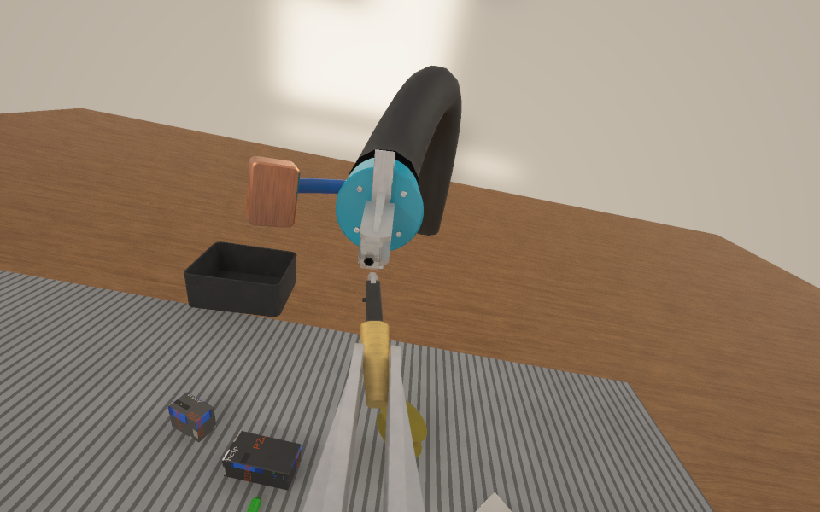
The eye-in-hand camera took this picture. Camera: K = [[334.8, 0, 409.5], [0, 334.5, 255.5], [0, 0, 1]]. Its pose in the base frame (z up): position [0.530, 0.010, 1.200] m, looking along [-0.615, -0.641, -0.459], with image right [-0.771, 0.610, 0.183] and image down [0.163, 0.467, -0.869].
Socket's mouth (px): (368,261)
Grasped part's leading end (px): (372,275)
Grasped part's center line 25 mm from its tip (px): (373,302)
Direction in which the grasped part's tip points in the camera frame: [-0.12, -0.43, 0.89]
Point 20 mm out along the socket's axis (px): (365,278)
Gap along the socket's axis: 11.0 mm
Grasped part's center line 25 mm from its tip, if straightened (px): (369,301)
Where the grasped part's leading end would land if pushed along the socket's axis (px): (373,266)
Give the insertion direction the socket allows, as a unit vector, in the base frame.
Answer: [-0.60, -0.80, -0.08]
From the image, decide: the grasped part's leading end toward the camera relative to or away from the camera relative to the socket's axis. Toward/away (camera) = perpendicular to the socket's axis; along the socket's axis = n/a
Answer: Away
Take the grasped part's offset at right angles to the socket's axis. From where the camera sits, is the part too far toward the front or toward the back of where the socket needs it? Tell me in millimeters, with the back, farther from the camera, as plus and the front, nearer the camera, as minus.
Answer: +2.5 mm
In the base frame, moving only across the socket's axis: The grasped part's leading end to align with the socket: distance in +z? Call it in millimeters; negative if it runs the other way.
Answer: 2.5
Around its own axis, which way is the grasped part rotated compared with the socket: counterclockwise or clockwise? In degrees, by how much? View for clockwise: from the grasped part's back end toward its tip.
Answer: Hard to tell from this view: probably between 3° clockwise and 26° counterclockwise. A closer look or another angle would help.
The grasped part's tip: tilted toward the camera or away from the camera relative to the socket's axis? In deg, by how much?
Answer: Toward, 2°
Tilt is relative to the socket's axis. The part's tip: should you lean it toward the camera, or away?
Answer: away
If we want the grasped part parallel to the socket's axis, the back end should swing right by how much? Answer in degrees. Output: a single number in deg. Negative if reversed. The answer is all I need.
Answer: -5
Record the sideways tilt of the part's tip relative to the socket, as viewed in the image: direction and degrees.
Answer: Left, 5°
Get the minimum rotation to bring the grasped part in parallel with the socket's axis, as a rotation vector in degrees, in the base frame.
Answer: [1, -1, -5]
